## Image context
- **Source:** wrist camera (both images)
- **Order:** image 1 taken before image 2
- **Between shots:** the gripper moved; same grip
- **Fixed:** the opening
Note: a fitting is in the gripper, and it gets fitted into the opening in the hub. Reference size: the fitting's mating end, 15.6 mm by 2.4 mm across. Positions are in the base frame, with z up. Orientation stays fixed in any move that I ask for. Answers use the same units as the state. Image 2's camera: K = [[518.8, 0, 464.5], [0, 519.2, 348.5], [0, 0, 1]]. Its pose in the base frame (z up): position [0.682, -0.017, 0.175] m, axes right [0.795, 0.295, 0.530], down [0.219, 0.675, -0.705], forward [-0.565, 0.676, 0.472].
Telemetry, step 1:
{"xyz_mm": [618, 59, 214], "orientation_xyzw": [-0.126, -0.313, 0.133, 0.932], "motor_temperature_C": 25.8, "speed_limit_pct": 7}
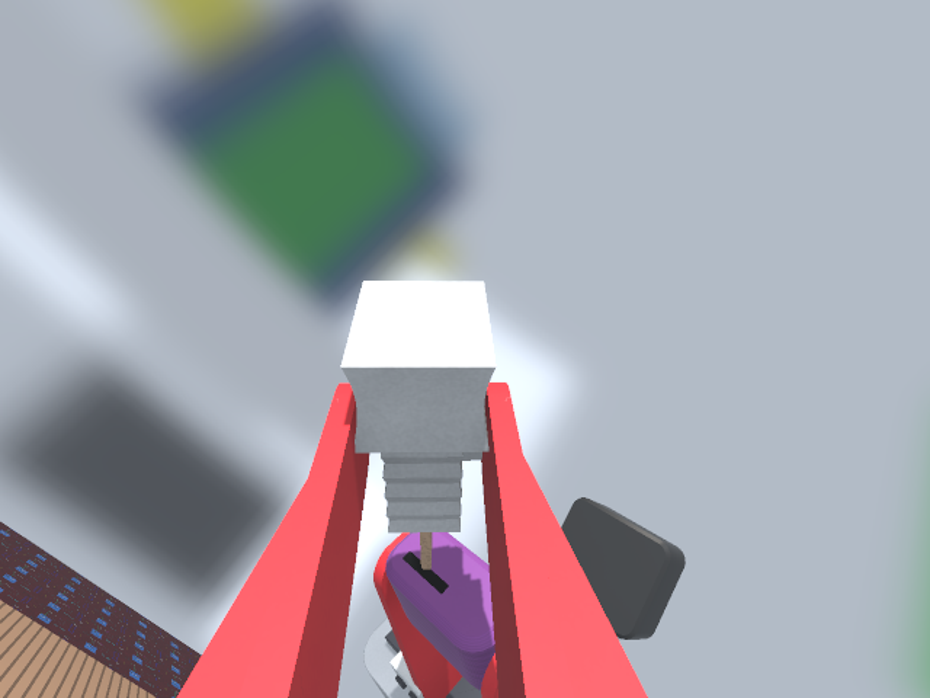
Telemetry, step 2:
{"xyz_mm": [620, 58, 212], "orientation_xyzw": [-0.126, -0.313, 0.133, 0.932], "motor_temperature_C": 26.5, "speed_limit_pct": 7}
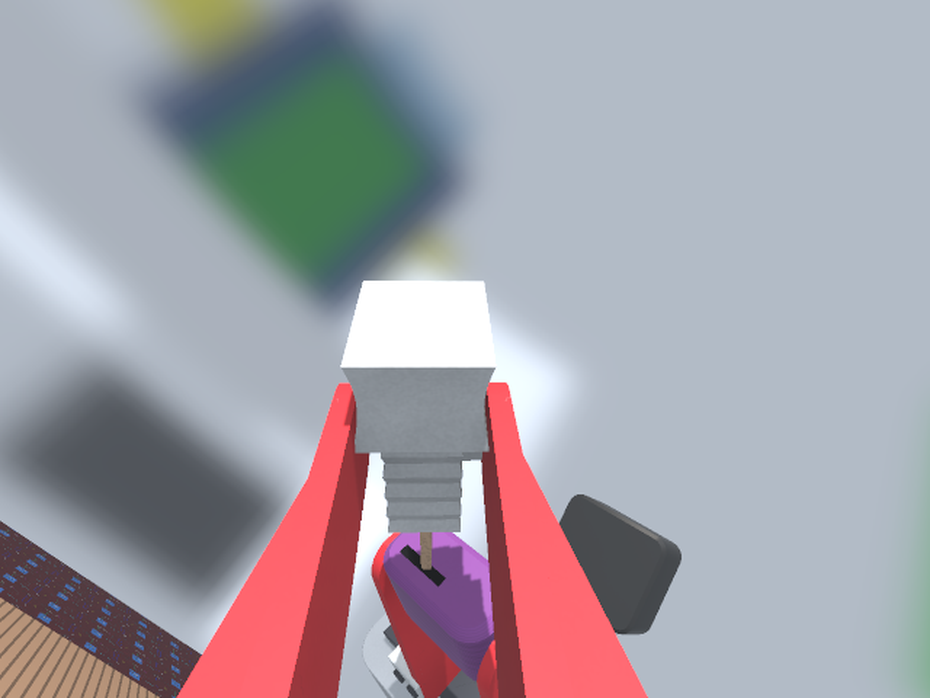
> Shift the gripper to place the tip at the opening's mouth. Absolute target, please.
[613, 72, 210]
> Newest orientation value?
[-0.126, -0.313, 0.133, 0.932]
